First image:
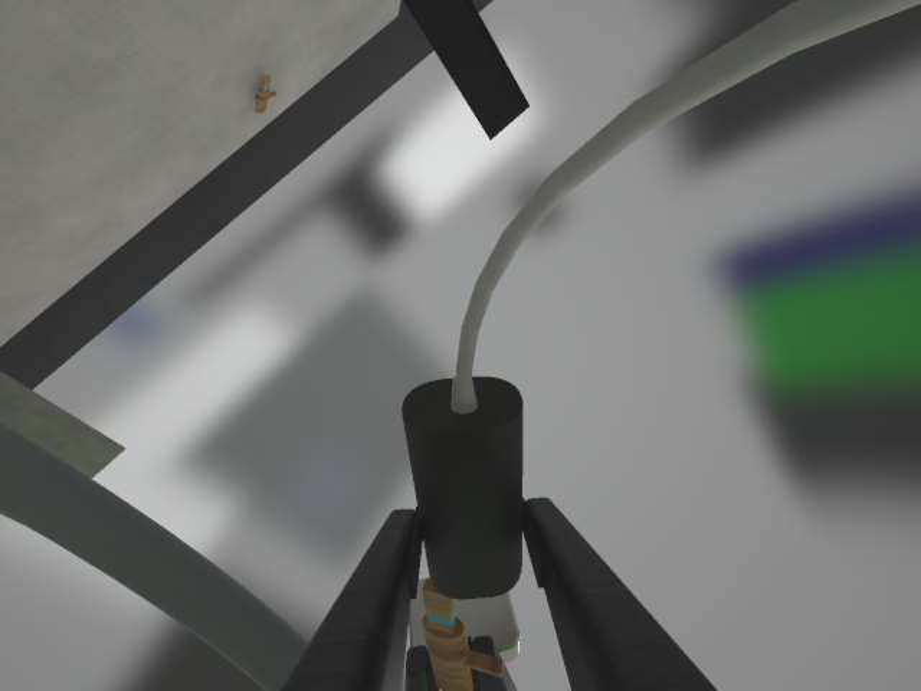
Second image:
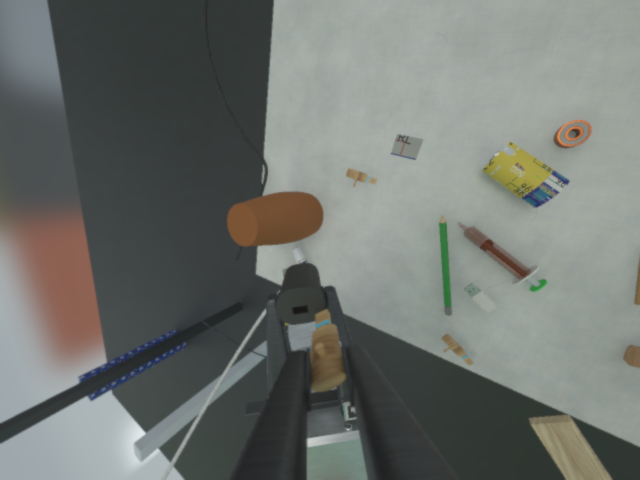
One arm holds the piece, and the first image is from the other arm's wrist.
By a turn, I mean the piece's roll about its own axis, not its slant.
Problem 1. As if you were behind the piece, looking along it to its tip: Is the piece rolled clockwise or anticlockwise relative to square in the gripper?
Anticlockwise
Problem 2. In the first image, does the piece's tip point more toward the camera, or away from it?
Toward
